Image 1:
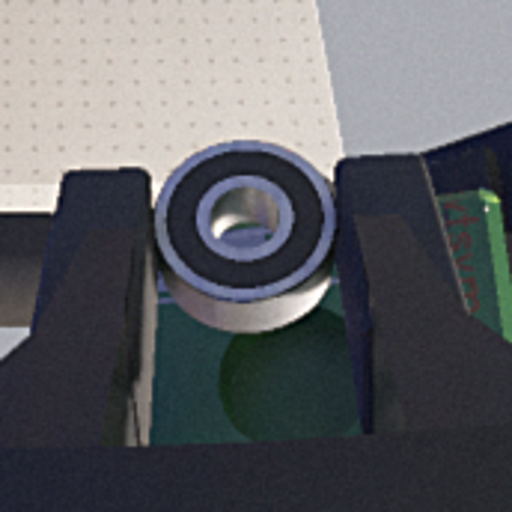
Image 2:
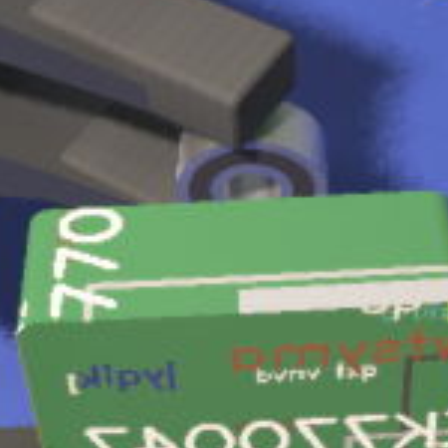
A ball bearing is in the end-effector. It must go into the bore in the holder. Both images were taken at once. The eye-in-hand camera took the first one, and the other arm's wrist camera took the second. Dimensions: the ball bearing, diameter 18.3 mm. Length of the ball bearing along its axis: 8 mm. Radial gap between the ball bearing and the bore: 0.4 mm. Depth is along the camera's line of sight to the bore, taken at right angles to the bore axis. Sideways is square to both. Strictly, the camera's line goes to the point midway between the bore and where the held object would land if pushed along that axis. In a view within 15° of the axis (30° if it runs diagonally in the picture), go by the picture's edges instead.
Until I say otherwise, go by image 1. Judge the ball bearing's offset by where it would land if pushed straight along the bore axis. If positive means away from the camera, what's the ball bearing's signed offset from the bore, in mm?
+4 mm

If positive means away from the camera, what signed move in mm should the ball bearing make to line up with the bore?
-4 mm

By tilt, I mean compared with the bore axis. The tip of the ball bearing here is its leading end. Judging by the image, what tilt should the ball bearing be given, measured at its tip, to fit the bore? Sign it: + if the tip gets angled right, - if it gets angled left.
10°
